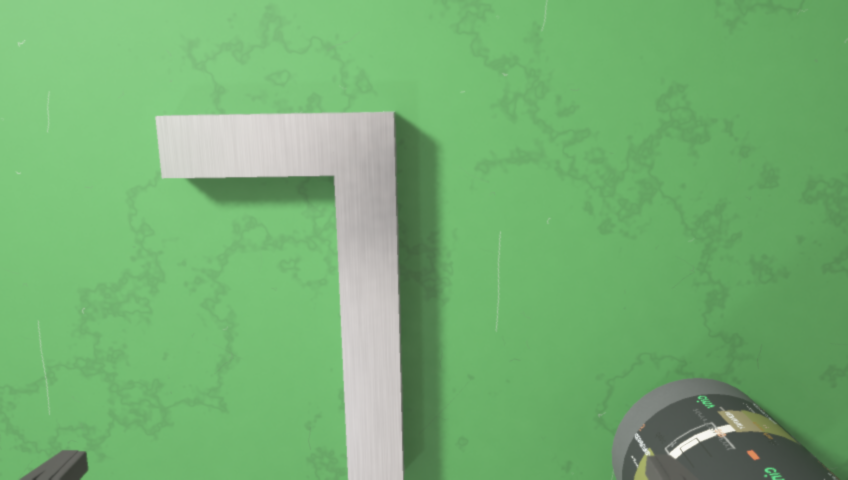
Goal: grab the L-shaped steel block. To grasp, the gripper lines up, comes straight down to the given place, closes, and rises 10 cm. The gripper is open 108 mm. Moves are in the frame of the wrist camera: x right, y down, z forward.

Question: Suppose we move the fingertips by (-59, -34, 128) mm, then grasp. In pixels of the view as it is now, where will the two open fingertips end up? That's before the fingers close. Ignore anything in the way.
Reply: (109, 262) and (383, 264)

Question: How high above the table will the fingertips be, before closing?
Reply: 5 mm

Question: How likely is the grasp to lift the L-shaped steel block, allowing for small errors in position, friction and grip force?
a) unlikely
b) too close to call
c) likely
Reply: a

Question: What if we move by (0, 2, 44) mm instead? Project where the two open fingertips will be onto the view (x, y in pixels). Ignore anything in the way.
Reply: (176, 408) and (587, 411)
